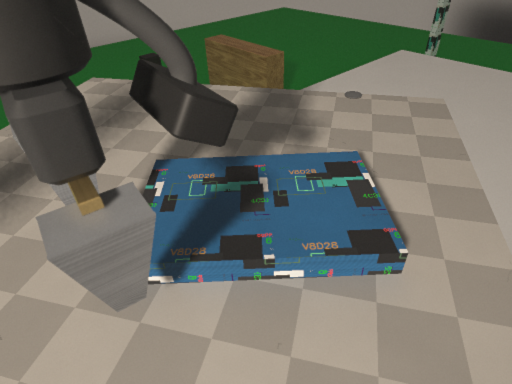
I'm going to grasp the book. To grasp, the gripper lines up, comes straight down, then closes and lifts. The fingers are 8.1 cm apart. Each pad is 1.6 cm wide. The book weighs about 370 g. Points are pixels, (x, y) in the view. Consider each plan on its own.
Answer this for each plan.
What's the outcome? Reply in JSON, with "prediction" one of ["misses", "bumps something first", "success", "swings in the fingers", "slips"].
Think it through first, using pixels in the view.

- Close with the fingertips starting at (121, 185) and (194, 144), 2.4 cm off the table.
Way in: clear.
Between the pads: nothing. They close 0.4 cm short of it.
Answer: {"prediction": "misses"}

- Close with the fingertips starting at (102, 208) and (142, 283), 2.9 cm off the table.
Way in: clear.
Between the pads: nothing. They close 0.9 cm short of it.
Answer: {"prediction": "misses"}
